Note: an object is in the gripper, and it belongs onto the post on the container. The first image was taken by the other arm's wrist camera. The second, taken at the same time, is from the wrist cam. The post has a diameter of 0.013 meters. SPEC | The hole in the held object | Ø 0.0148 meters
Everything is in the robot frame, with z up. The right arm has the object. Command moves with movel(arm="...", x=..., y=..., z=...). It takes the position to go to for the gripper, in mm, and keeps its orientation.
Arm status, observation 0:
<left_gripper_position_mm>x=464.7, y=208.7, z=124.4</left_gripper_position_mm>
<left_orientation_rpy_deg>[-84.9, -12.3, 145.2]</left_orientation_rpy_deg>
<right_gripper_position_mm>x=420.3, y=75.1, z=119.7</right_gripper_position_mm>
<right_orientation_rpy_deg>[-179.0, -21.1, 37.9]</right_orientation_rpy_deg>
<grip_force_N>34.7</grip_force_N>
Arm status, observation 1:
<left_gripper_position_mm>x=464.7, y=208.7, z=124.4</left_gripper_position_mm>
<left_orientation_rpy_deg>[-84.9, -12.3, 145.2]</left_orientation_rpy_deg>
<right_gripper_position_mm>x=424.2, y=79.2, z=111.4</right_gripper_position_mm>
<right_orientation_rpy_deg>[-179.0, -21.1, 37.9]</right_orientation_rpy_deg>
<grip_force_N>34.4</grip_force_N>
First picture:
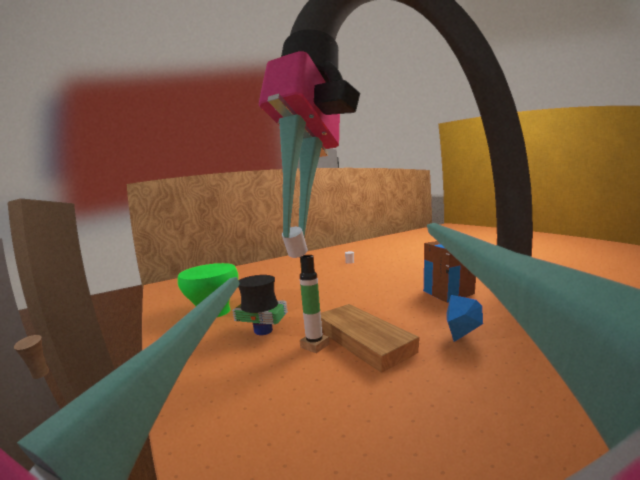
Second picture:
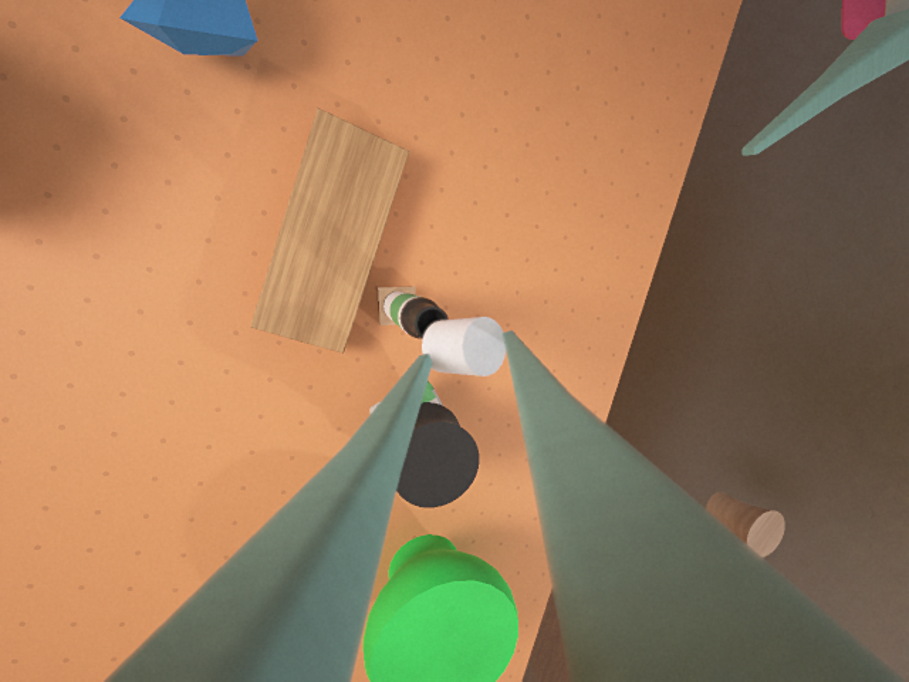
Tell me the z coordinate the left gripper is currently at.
124.4

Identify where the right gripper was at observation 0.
x=420.3, y=75.1, z=119.7

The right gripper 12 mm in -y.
movel(arm="right", x=424.2, y=67.2, z=111.4)
